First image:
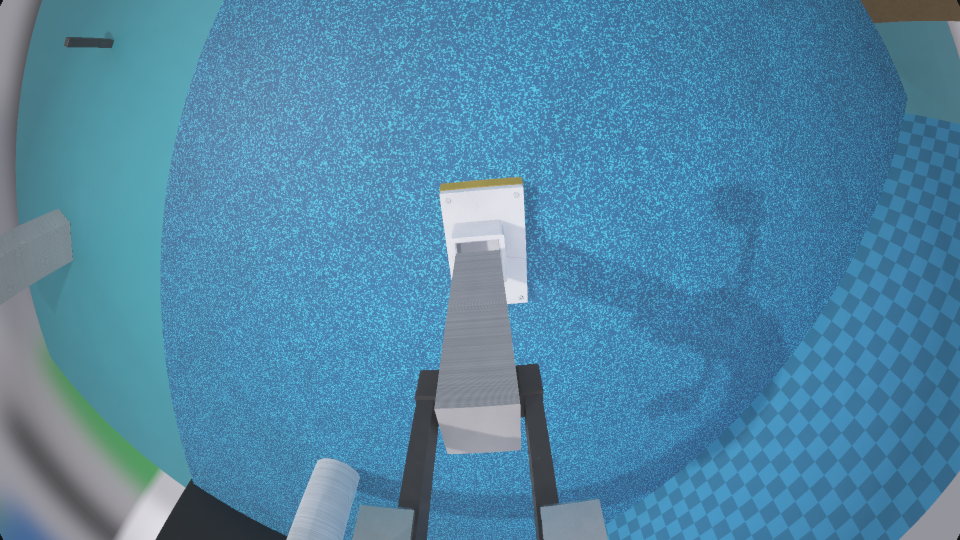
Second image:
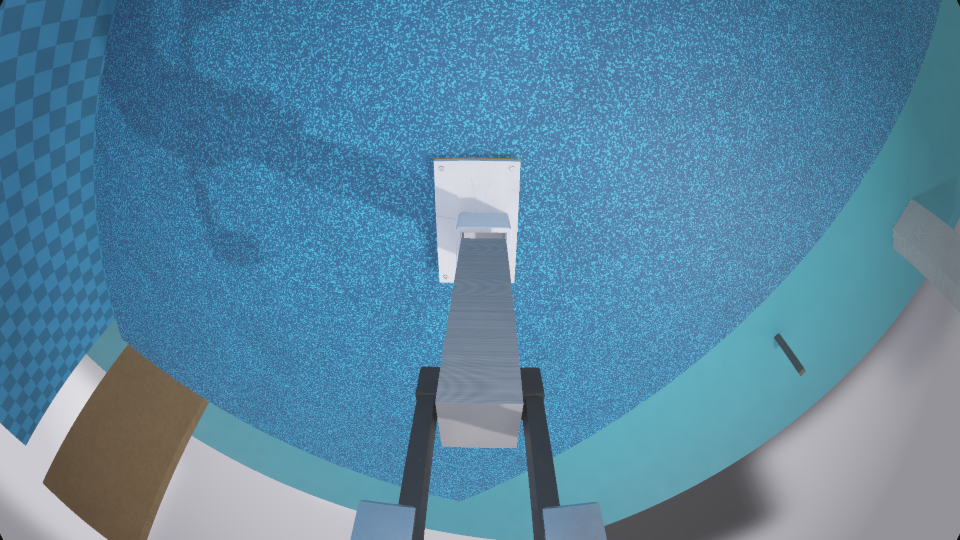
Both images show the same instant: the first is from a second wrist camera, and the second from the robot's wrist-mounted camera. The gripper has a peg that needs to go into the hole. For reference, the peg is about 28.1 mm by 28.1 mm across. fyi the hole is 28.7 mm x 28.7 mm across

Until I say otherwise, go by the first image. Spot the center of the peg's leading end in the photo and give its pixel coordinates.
[479, 271]
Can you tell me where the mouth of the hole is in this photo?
[479, 261]
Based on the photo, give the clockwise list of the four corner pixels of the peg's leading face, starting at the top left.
[455, 253], [499, 249], [502, 288], [460, 291]
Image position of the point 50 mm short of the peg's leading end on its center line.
[479, 313]
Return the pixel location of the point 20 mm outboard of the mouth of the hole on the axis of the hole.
[479, 275]
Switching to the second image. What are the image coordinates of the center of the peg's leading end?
[483, 258]
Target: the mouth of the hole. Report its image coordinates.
[483, 252]
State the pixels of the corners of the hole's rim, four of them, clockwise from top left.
[461, 233], [505, 233], [503, 271], [462, 271]
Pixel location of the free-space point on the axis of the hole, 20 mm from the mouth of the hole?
[483, 266]
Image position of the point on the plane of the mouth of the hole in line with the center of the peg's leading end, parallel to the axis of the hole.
[483, 250]
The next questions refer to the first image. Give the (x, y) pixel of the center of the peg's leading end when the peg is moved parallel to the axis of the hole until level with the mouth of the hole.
[479, 263]
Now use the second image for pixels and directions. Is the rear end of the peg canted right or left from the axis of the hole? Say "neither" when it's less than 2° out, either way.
neither
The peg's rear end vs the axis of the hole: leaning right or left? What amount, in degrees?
left, 0.6°
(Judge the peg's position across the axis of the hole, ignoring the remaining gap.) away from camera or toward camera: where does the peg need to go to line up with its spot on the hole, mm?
away from camera, 1.5 mm
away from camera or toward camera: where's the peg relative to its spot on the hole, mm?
toward camera, 1.5 mm
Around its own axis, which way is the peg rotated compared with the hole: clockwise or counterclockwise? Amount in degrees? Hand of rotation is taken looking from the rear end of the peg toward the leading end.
0.0°
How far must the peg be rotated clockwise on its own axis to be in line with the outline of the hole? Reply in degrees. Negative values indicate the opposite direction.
0.0
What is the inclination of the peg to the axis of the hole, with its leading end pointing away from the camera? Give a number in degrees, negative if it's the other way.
-1.1
